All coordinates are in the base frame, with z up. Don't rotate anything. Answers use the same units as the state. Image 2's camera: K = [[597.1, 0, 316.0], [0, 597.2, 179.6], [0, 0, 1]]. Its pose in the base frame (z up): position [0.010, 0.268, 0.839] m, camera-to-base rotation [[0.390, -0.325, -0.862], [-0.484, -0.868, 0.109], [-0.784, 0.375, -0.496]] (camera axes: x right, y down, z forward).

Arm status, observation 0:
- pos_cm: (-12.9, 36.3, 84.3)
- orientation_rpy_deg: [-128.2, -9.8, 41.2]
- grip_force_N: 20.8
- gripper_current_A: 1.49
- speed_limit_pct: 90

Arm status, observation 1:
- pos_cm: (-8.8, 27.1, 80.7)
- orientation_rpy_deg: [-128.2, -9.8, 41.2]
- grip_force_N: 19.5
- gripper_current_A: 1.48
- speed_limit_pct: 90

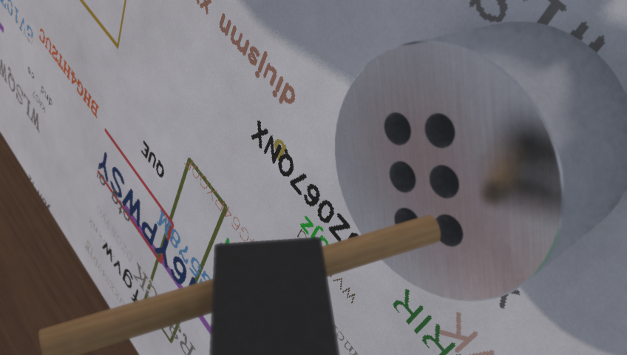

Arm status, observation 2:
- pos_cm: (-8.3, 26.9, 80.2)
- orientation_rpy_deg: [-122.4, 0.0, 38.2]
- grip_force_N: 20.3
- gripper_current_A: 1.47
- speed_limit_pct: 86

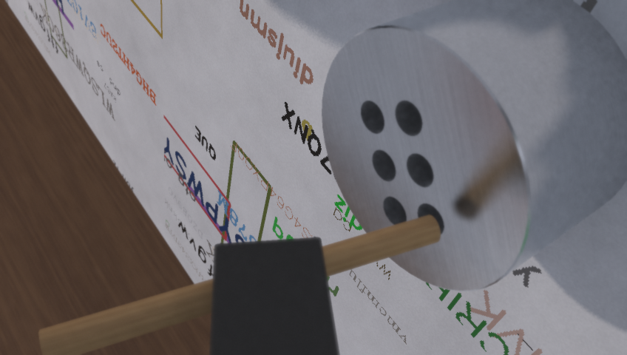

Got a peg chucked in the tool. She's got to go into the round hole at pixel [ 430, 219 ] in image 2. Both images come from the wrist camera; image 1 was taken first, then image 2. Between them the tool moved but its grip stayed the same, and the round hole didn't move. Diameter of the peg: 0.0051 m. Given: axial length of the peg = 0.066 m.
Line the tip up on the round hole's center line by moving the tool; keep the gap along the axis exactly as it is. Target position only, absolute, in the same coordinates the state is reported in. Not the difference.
(-8.8, 27.0, 80.2)
